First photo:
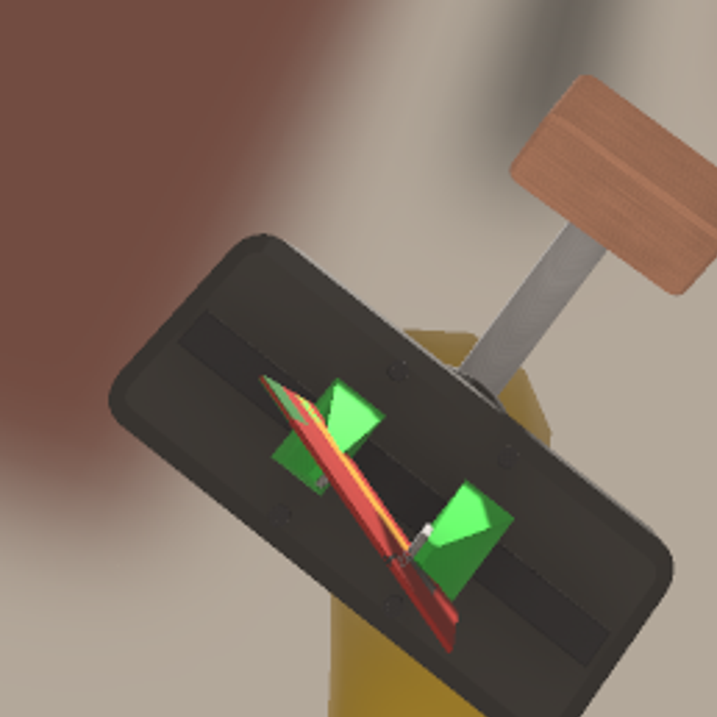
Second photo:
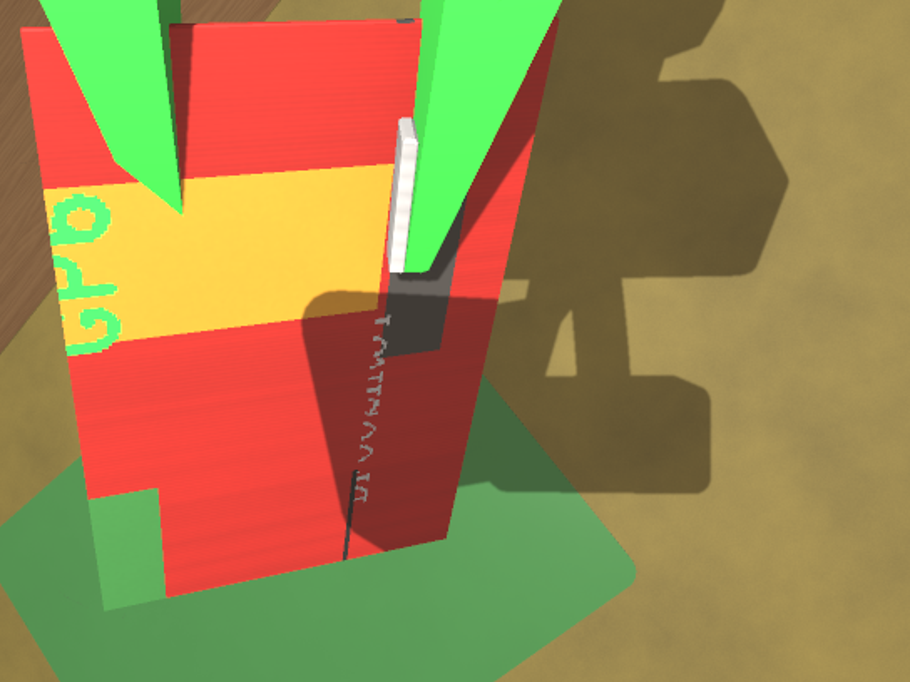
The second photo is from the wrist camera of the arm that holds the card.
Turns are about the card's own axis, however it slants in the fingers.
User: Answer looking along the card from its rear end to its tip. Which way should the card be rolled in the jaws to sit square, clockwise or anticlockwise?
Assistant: clockwise
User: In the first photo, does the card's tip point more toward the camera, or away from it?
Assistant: toward
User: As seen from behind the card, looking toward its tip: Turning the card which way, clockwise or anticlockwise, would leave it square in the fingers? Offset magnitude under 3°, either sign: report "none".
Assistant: clockwise
